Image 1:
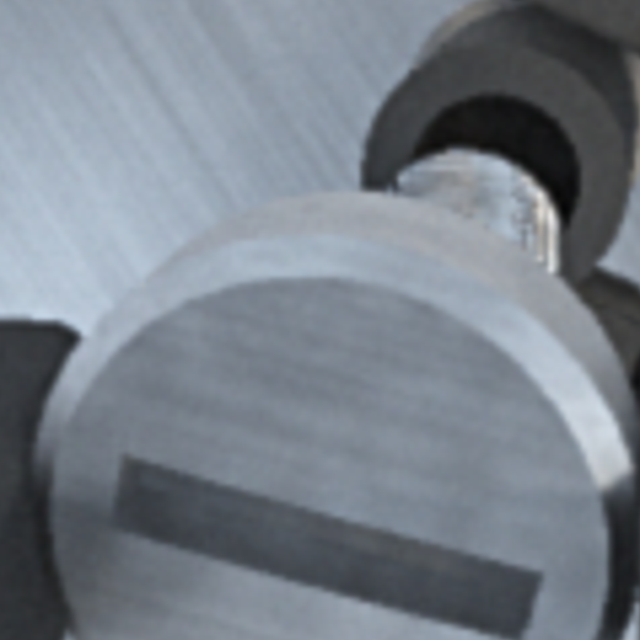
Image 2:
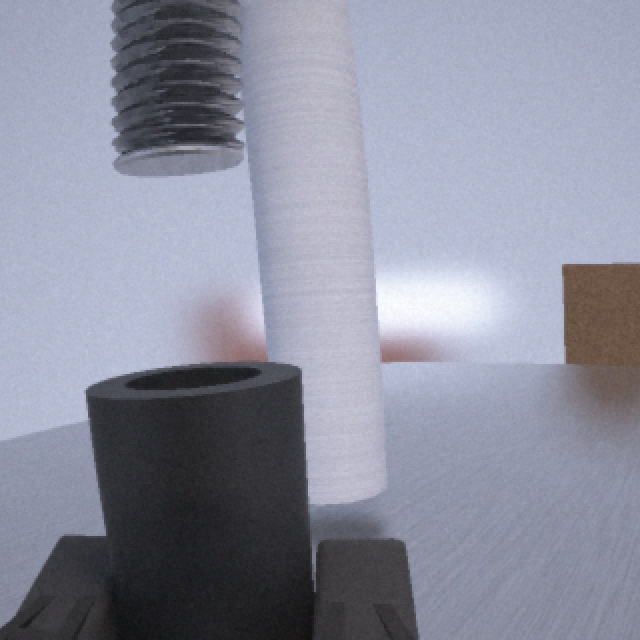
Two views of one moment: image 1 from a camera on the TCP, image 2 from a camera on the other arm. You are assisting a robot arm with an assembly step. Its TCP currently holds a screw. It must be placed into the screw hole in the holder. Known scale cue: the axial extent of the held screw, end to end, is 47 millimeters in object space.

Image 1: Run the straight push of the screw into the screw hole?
Yes. It's lined up and straight, so slide it straight in.
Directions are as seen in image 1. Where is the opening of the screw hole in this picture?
(494, 178)
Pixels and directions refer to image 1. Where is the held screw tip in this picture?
(465, 242)
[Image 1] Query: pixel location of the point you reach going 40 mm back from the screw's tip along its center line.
(355, 477)
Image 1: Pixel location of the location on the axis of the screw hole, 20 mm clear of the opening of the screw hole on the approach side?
(460, 243)
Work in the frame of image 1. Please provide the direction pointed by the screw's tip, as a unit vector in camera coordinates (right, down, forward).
[-0.02, -0.21, 0.98]
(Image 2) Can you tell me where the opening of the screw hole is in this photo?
(193, 377)
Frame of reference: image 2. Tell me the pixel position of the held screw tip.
(179, 166)
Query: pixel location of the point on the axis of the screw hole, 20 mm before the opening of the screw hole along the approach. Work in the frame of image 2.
(180, 157)
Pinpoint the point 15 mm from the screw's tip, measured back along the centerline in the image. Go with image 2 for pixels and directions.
(177, 13)
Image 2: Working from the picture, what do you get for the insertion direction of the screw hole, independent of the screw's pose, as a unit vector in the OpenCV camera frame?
[0.04, 0.95, 0.31]
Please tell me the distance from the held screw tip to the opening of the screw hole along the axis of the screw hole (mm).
19.1 mm
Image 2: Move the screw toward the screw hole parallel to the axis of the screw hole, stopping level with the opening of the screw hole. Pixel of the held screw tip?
(192, 377)
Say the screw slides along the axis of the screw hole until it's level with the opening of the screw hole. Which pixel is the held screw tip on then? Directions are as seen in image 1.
(497, 180)
